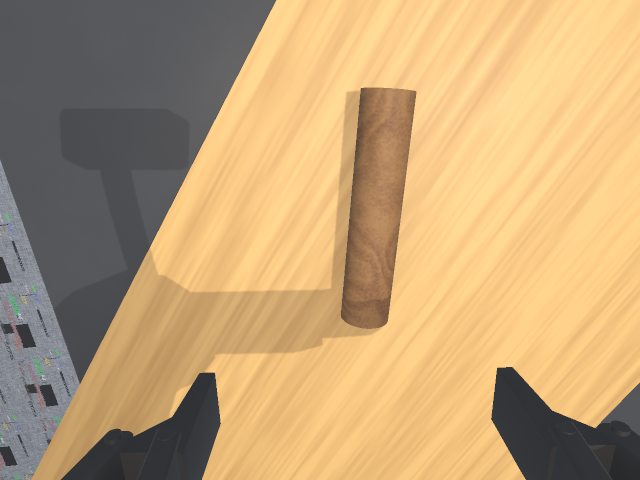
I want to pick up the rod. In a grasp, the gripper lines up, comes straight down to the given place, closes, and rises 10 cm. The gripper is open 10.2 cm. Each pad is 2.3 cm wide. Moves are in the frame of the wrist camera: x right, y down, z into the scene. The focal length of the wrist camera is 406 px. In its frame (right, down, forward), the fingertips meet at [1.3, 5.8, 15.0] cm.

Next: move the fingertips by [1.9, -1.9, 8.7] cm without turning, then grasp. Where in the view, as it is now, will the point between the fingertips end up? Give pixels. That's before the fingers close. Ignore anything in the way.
[374, 305]

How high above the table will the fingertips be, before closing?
1.0 cm

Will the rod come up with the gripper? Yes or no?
Yes
